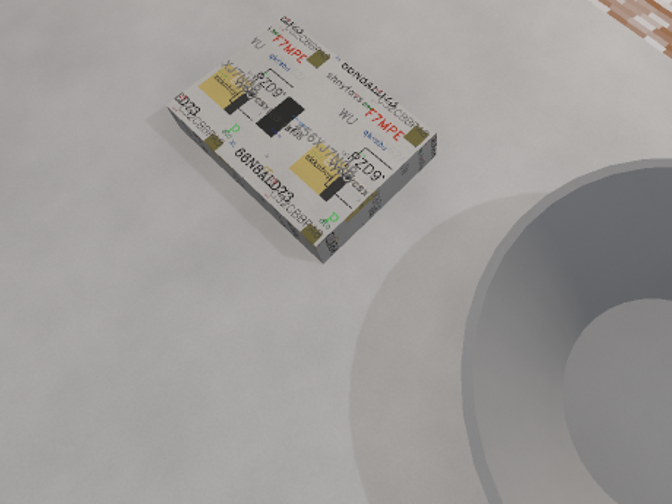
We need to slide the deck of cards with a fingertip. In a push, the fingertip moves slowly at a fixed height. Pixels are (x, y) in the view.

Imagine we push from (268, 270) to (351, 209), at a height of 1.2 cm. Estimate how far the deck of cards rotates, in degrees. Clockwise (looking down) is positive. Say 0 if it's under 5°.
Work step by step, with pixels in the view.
In the view, it goes mostly right.
The center of mass is at (302, 130).
The push's line passes below the center of mass.
Pushing right, below the center of mass, turns it counterclockwise.
Answer: -23
